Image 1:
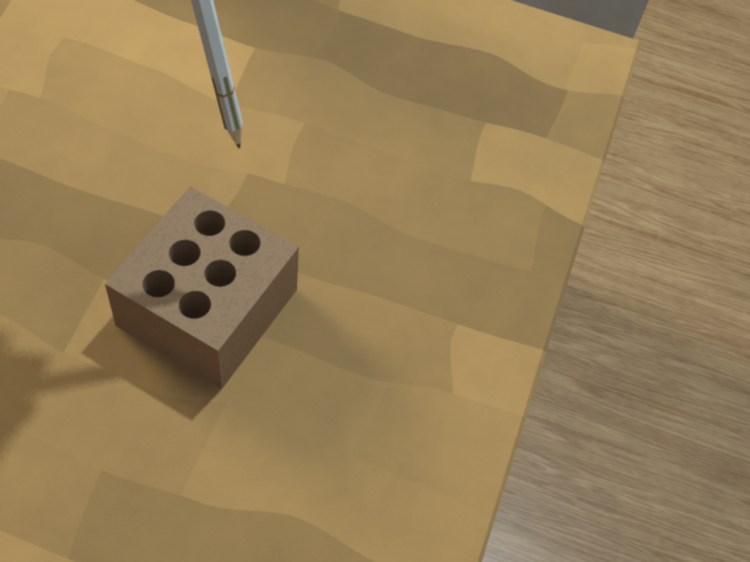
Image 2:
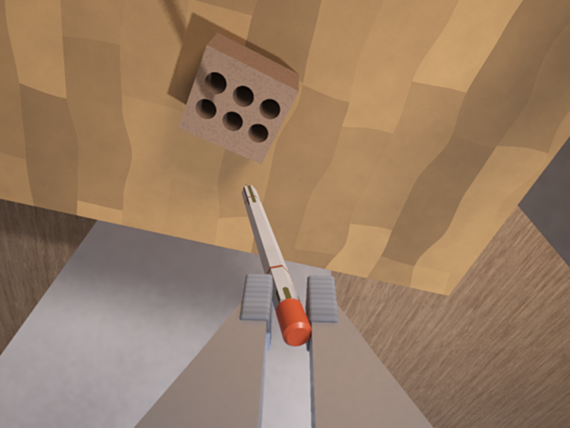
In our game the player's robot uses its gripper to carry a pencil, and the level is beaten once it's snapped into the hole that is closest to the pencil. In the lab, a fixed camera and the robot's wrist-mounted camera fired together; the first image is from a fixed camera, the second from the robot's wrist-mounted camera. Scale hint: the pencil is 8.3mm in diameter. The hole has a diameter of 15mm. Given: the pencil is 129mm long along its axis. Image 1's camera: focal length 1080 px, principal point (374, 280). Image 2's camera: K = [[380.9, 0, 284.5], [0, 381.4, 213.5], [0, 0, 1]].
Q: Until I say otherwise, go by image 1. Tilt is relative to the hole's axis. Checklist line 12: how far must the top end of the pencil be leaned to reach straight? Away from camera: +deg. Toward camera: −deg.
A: -15°

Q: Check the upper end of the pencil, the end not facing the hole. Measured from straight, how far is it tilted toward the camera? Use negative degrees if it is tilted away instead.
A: -15°

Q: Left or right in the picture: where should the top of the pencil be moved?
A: Right

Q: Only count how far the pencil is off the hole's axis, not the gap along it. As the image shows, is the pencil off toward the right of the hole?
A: No

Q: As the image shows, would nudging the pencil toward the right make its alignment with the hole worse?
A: No
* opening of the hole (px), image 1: (244, 242)
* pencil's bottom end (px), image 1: (239, 148)
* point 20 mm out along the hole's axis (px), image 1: (244, 219)
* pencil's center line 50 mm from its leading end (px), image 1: (213, 46)
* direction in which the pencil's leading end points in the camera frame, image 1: [0.11, 0.70, 0.71]
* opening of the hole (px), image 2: (258, 133)
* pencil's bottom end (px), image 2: (246, 184)
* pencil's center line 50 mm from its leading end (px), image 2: (258, 219)
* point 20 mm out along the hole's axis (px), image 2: (255, 145)
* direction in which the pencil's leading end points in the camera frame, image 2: [-0.20, -0.39, 0.90]
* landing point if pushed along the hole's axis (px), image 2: (257, 132)
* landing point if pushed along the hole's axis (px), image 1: (243, 243)

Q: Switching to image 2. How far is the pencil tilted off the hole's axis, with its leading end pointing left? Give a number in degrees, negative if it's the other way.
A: 10

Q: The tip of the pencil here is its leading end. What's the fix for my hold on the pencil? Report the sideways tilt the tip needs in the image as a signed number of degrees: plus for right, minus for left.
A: 10°

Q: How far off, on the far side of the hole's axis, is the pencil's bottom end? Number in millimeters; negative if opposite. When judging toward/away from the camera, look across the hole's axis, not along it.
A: -0.7
